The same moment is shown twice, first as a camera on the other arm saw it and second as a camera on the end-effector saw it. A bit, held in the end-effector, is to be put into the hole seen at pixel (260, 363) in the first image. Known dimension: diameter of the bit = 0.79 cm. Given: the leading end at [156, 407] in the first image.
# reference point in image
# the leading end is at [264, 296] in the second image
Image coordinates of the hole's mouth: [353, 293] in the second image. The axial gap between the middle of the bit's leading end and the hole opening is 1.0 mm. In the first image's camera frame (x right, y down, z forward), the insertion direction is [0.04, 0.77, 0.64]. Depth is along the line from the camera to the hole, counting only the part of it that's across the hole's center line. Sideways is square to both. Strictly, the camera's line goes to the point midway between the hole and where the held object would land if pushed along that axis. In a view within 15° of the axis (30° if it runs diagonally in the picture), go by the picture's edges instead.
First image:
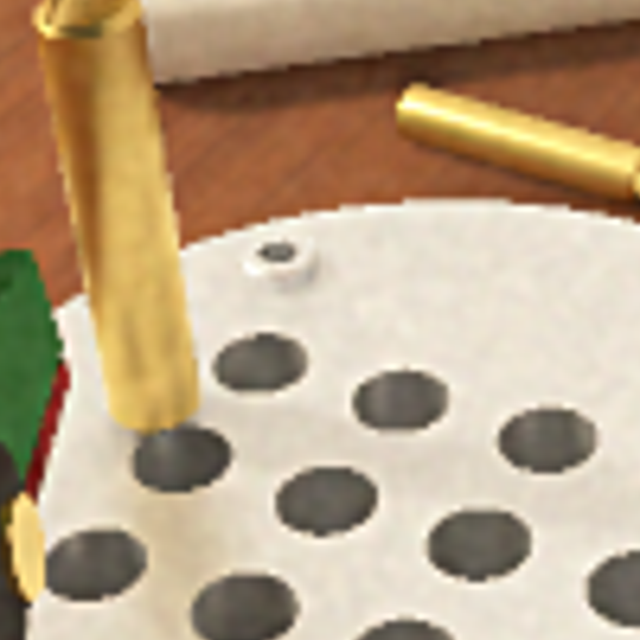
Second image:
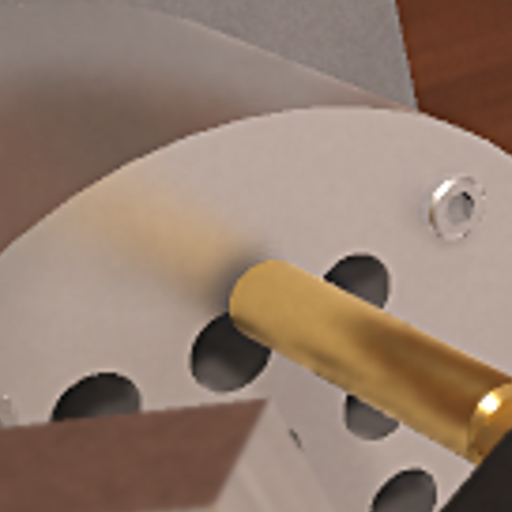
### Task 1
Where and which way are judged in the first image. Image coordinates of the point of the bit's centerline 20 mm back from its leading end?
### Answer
[122, 210]

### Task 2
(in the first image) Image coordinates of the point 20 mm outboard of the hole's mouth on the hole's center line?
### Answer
[235, 169]

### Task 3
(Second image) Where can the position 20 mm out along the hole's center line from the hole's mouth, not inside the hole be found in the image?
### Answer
[474, 354]

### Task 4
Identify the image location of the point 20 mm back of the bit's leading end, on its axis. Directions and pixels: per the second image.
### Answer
[384, 361]

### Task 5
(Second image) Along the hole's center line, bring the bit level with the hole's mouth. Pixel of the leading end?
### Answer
[258, 293]

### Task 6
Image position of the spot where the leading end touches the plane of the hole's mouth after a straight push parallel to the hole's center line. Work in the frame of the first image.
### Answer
[157, 417]

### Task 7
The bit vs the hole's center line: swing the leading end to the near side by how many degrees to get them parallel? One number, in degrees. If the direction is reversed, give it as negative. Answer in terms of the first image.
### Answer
0

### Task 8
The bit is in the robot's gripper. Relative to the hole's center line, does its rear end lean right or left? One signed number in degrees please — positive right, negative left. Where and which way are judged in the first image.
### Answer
0

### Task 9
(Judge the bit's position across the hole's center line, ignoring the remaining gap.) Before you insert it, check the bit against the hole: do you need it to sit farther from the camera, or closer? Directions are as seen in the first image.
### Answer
Farther

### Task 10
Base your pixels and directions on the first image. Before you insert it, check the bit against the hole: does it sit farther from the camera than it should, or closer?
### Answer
Closer
